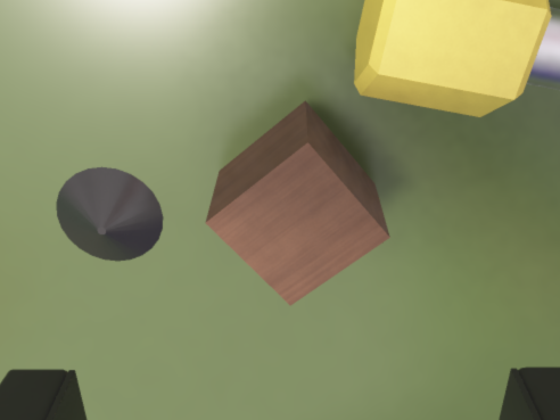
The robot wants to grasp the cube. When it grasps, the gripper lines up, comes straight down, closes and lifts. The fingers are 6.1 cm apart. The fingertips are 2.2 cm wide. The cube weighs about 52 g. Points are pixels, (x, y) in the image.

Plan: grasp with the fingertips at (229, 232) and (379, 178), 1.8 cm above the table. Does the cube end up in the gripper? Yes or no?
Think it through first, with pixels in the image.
Way in: clear.
The fingers overlap it by 2.6 cm from their tips.
Width at the pads: 5.2 cm
Once gripped, the pads press on it about 5° from head-on.
Weight: about 52 g
Center of mass: (298, 201), 0.5 cm horizontally from the middle of where it's gripped
The pads can hold that.
Answer: Yes
